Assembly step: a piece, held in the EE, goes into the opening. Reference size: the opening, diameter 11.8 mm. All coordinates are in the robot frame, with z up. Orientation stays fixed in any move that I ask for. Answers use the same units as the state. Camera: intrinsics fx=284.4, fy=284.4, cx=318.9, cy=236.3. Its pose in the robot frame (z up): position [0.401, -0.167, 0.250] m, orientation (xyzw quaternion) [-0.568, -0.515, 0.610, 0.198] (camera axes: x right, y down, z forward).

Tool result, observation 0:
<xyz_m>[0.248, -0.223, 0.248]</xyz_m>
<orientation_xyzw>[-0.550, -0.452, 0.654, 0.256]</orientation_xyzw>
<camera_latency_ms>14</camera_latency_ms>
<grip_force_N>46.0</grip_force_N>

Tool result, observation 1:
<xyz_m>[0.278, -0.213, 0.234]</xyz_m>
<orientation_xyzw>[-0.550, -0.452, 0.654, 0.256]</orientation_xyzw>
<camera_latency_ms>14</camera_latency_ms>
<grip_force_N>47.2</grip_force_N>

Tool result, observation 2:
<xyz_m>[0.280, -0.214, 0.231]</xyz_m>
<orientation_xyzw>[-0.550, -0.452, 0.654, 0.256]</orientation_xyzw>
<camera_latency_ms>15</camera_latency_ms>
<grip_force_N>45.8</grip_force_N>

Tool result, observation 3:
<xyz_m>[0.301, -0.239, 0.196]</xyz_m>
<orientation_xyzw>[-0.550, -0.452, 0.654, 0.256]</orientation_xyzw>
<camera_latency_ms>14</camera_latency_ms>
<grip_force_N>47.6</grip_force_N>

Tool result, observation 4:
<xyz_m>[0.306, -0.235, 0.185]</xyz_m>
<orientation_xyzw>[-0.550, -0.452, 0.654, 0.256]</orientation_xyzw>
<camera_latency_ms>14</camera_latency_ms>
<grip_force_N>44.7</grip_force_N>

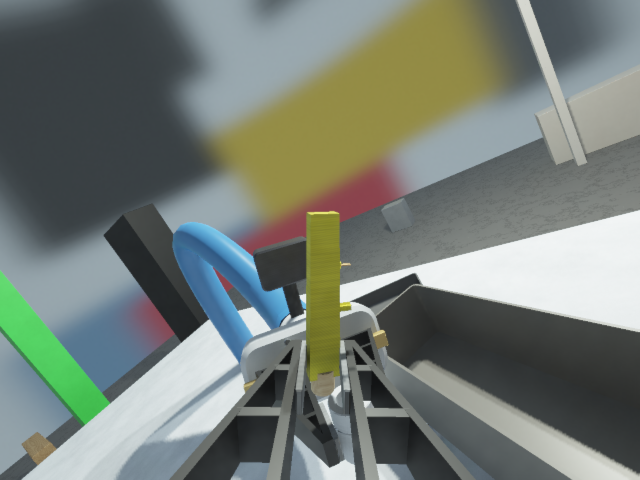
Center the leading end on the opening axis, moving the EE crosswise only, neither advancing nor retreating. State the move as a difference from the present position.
[0.000, 0.010, -0.002]
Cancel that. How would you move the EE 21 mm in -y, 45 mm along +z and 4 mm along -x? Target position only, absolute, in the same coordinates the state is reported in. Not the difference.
[0.302, -0.256, 0.230]
